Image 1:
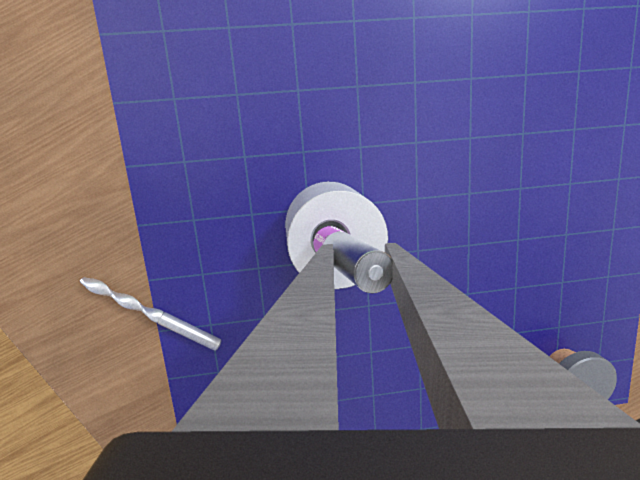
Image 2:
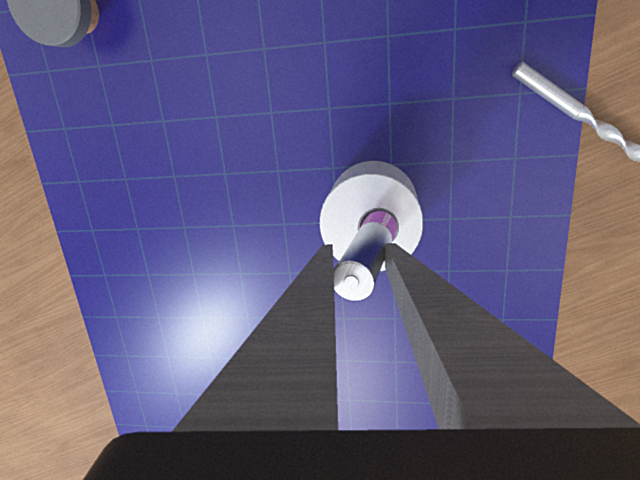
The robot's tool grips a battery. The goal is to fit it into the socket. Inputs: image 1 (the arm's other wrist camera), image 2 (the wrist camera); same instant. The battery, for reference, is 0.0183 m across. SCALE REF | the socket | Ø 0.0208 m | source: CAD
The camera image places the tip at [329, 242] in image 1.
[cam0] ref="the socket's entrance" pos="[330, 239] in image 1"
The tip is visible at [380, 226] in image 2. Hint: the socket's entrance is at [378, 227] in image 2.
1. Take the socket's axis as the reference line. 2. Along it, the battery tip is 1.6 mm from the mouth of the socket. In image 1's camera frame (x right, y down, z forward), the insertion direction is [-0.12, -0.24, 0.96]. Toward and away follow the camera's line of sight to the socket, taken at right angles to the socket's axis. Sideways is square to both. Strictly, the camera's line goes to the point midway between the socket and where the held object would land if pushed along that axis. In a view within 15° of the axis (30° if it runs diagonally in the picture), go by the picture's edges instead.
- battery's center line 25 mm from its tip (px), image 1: [343, 251]
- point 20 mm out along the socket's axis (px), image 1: [335, 249]
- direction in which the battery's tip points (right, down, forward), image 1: [-0.28, -0.18, 0.94]
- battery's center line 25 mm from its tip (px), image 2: [371, 244]
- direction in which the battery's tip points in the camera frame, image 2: [0.30, -0.37, 0.88]
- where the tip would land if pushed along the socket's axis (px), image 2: [380, 225]
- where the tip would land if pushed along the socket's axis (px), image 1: [328, 241]
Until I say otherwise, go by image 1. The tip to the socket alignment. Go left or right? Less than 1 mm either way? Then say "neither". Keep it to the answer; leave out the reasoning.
right
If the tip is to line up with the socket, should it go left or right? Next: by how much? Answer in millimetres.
2 mm right
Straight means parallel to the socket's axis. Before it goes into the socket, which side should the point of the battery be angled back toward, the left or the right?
It should be angled back toward the right.
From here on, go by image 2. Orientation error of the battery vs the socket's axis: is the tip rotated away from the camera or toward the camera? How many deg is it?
3 deg toward
